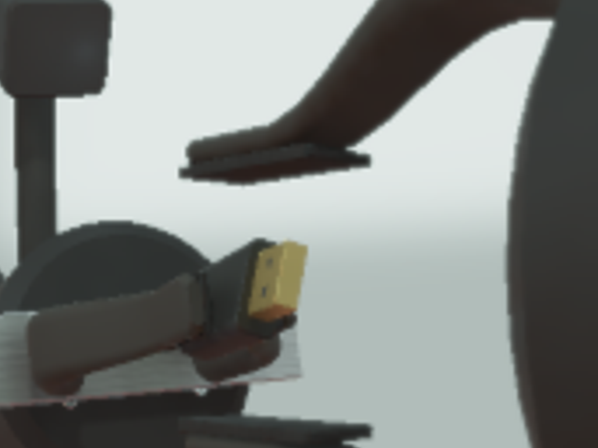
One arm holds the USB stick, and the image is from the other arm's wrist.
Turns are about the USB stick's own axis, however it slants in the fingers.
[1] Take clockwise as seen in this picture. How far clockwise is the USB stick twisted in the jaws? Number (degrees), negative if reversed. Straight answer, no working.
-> 20

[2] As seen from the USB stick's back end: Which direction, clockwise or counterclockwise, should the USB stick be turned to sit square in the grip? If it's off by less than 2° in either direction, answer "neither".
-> Clockwise
